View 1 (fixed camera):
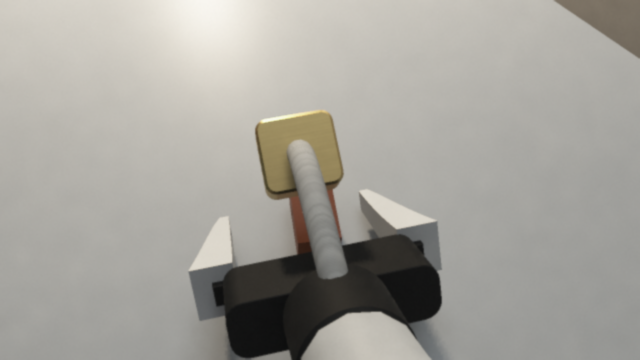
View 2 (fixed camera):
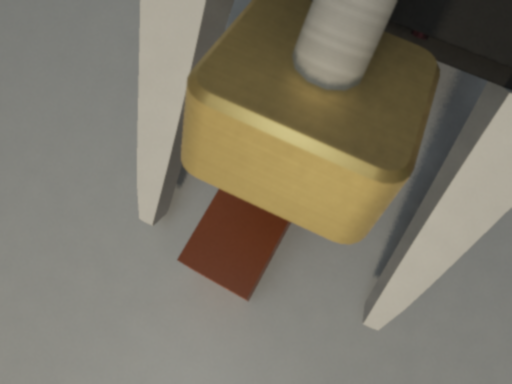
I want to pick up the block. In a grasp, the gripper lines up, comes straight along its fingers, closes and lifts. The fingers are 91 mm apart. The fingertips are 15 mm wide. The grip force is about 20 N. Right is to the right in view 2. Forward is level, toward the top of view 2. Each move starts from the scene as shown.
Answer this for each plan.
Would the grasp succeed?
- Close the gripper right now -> Yes
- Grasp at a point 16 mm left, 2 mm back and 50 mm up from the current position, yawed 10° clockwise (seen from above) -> No
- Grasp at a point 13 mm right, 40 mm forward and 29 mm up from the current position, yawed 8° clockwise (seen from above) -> No
